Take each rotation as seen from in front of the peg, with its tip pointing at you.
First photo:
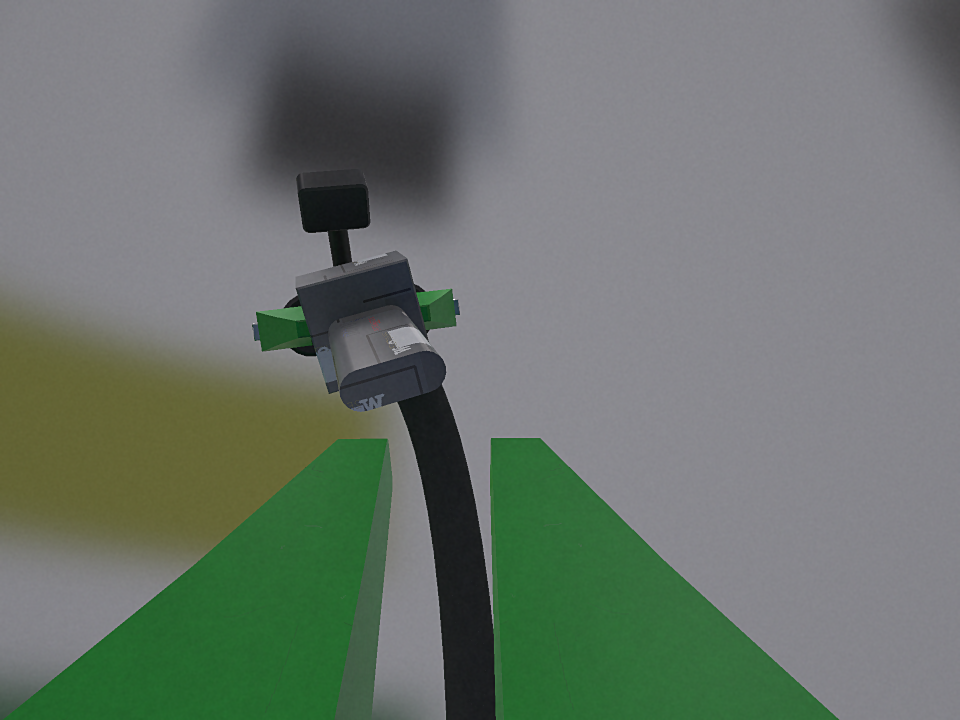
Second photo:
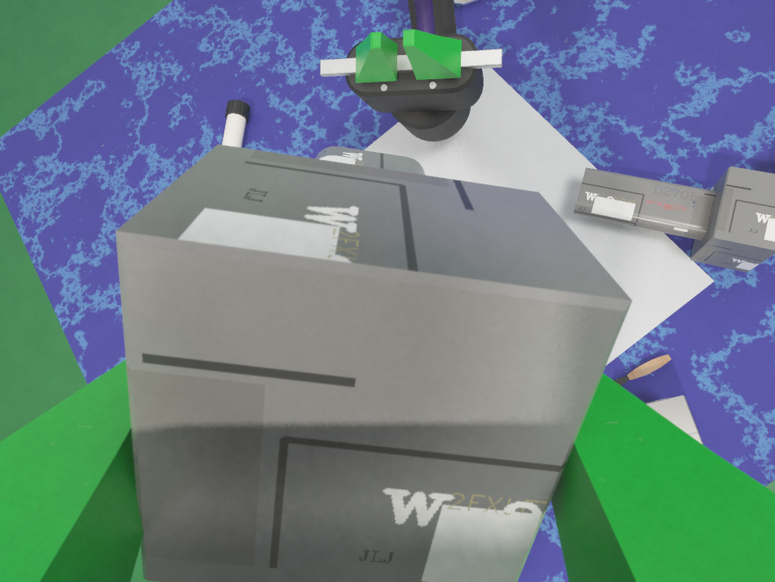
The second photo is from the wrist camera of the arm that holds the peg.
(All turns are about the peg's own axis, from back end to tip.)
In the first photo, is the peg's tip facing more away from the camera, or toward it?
Toward
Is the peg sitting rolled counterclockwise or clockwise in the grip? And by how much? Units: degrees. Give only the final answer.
Counterclockwise, 9°
